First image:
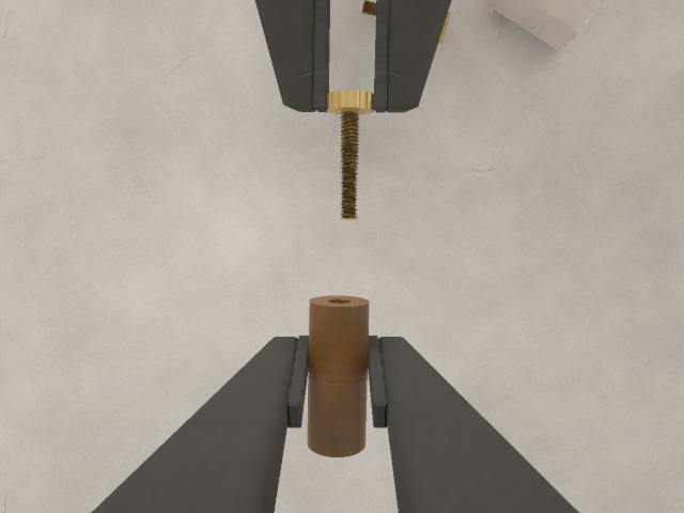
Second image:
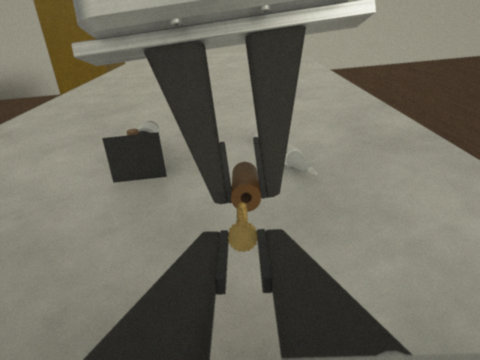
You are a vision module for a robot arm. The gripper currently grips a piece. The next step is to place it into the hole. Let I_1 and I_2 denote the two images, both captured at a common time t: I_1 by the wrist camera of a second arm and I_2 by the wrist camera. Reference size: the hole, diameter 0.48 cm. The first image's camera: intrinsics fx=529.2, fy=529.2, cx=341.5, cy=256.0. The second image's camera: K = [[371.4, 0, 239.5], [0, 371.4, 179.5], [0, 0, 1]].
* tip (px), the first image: x=348, y=219
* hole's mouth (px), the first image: x=339, y=300
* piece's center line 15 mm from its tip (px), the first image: x=349, y=144
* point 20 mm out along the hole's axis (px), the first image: x=341, y=207
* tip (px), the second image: x=241, y=207
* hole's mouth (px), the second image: x=246, y=198
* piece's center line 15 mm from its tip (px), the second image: x=242, y=225
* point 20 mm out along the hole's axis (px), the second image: x=247, y=218
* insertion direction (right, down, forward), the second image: [-0.01, -0.34, 0.94]
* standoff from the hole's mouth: 18 mm
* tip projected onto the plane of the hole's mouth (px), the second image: x=241, y=190
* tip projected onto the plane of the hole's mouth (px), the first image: x=346, y=304
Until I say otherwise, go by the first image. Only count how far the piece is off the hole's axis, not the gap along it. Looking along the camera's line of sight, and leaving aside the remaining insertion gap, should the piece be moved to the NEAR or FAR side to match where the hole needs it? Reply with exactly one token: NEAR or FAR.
FAR
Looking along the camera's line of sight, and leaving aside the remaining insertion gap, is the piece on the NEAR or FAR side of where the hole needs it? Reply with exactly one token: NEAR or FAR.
NEAR
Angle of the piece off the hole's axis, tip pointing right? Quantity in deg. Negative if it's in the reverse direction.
0.4
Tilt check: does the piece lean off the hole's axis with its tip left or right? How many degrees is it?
right, 0.4°
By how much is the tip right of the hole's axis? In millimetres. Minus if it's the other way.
2
